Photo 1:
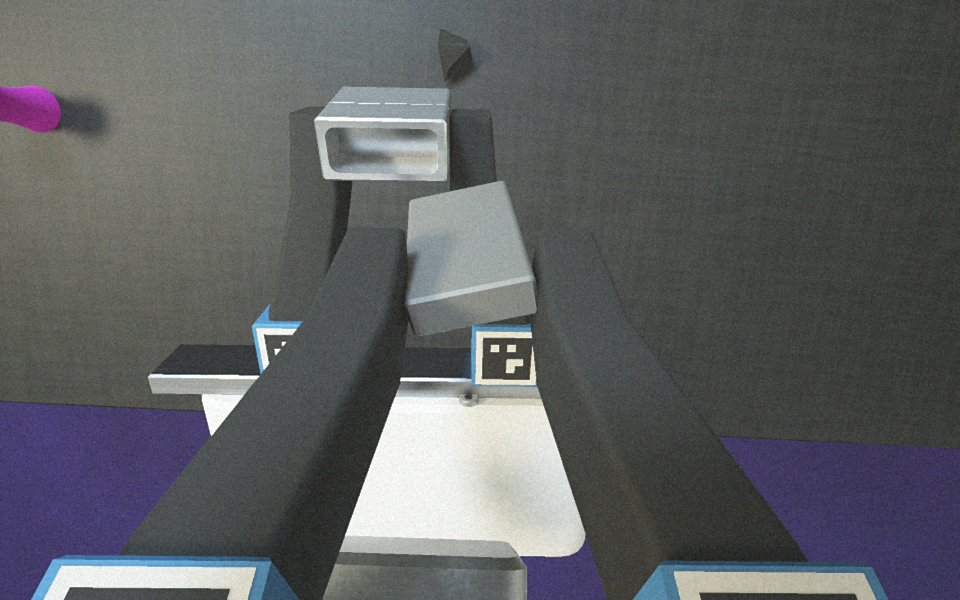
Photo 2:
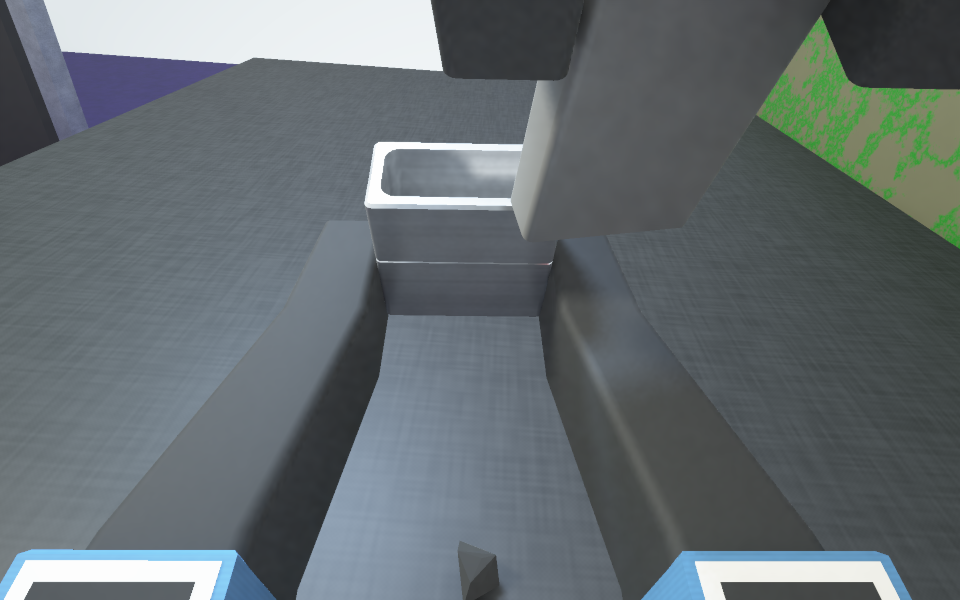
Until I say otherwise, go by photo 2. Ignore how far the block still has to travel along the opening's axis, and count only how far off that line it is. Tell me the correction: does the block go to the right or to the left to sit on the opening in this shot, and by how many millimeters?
To the left, 16.0 millimeters
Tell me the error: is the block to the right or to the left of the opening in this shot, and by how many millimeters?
To the right, 16.0 millimeters
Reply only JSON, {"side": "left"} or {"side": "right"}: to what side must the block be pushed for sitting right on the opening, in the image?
{"side": "left"}
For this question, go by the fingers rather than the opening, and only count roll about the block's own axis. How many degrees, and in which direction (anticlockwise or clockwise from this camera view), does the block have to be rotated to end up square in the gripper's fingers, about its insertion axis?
12°, clockwise
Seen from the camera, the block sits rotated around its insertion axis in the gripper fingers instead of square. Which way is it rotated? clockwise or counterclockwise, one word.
counterclockwise
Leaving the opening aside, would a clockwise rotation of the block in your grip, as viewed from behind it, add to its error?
No
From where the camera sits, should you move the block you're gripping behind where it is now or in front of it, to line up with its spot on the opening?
Behind
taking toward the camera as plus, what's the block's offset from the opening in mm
+7.0 mm
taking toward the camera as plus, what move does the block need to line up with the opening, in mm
-7.0 mm
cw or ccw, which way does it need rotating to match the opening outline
cw
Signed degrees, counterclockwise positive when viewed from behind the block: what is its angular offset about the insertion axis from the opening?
+12
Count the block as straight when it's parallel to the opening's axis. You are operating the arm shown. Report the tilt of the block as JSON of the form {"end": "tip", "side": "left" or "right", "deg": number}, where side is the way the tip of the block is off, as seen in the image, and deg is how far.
{"end": "tip", "side": "left", "deg": 5}
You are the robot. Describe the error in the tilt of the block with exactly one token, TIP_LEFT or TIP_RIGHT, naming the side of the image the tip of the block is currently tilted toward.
TIP_LEFT
